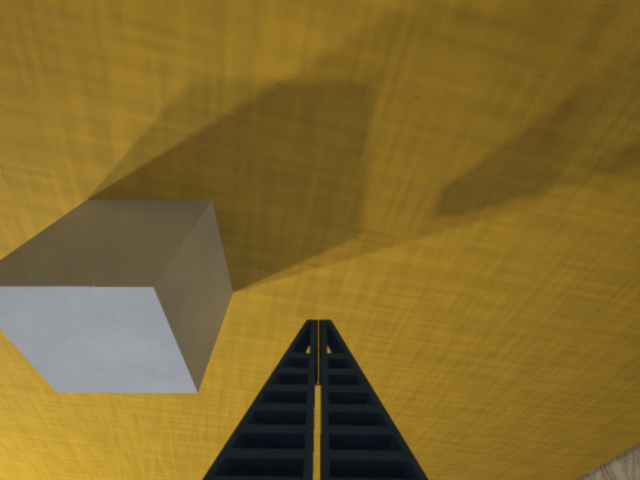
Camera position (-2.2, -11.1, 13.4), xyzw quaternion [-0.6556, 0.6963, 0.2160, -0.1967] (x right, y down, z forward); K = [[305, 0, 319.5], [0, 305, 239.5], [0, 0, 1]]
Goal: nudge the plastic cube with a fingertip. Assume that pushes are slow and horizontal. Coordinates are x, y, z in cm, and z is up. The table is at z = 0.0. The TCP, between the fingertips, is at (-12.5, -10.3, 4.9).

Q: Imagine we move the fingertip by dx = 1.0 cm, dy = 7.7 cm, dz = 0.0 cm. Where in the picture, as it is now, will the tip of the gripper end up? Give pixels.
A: (131, 320)

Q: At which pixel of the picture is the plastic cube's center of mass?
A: (138, 290)

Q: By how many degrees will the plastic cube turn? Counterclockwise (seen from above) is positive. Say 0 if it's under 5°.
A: 0

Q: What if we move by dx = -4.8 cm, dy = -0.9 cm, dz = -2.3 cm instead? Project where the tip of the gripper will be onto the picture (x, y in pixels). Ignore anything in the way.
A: (341, 352)

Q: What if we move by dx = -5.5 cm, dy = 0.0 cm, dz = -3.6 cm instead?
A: (325, 342)
